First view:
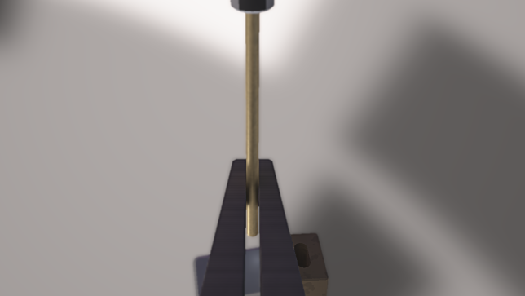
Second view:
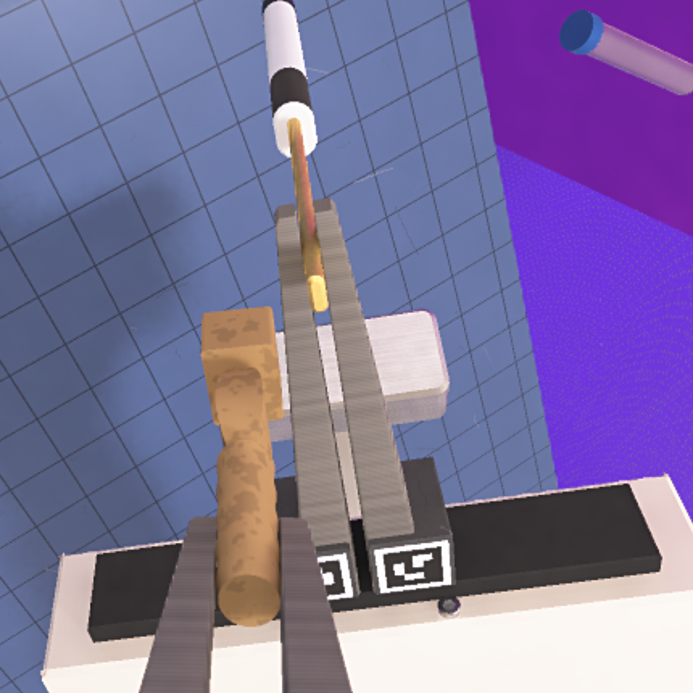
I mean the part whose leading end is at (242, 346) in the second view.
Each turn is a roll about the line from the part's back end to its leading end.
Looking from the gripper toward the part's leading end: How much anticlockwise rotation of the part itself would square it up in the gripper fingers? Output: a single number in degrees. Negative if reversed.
-7
